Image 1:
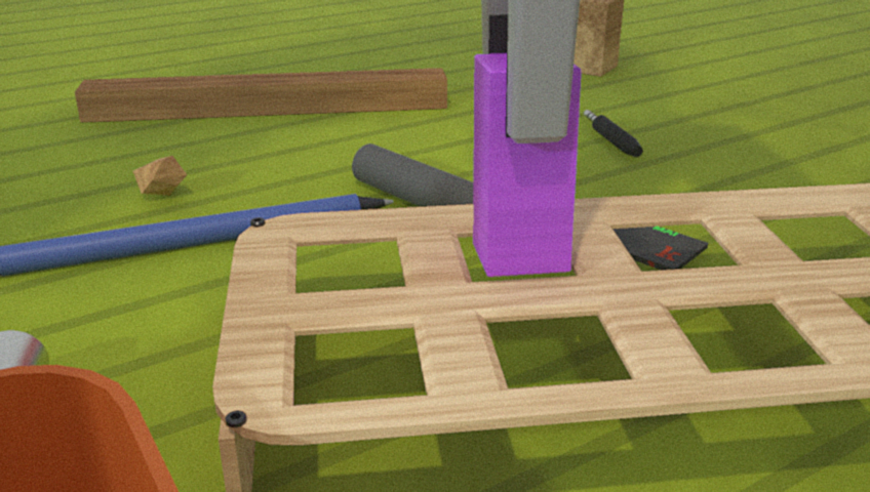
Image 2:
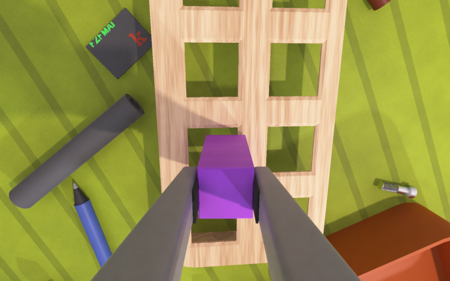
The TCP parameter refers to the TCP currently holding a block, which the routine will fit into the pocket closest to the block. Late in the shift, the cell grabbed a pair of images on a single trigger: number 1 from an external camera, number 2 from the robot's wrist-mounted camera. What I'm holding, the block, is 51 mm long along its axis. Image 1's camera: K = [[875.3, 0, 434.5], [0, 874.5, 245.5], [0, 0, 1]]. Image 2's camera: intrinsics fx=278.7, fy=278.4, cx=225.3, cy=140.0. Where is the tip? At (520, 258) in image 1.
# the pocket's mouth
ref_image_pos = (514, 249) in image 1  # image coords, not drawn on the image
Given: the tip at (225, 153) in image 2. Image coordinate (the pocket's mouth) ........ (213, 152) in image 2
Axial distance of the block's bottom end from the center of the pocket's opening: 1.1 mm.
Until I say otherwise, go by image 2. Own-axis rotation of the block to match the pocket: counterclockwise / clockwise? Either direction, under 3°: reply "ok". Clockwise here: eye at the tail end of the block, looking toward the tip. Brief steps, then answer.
Across its tip, its midline runs from (207, 153) to (243, 153)
Matched to the pocket, that would run from (207, 153) to (243, 153)
So it's rolled about 0°
=> ok

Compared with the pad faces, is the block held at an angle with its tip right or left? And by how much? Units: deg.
0°

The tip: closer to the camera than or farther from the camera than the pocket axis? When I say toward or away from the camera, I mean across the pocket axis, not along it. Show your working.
Image 2: tip at (225, 153), pocket at (213, 152)
Image 1: tip at (520, 258), pocket at (514, 249)
Let g be the gap along the axis, d the offset away from image 2's camera, and s the offset to the right in image 2
s ≈ 6.6 mm
In image 2 it looks 1.4 mm out along the axis: 0.3 g + 0.95 d - 0.07 s = 1.4
In image 1 it looks -2.2 mm out along the axis: 0.88 g - 0.2 d - 0.42 s = -2.2
Solving: g = 1.0 mm, d = 1.6 mm
=> farther

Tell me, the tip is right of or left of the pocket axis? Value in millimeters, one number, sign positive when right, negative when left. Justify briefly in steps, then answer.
Tip at (225, 153), pocket at (213, 152)
Gap along the axis ≈ 1.1 mm
Pushed straight in, it lands at (225, 152)
Its miss has a component of 12.1 px right
Scale that way ≈ 1.82 px/mm
Offset = 12.1 / 1.82 = 6.6 mm
=> 6.6

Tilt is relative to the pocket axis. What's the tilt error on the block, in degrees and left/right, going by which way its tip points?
5° right

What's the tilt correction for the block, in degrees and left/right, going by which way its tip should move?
5° left
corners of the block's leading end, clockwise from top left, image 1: (475, 246), (548, 241), (568, 271), (489, 276)
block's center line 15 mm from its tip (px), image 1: (521, 203)
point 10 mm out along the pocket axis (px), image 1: (516, 215)
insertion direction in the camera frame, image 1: [0.00, 0.88, 0.47]
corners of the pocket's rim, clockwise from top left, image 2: (187, 128), (238, 127), (237, 174), (189, 176)
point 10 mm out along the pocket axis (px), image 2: (214, 158)
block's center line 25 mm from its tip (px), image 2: (225, 169)
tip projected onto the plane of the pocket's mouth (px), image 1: (519, 262)

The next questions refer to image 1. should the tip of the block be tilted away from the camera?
yes

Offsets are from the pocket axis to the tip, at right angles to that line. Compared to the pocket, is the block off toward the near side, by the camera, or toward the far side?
Toward the near side, 6.7 mm.

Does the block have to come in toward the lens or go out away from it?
out
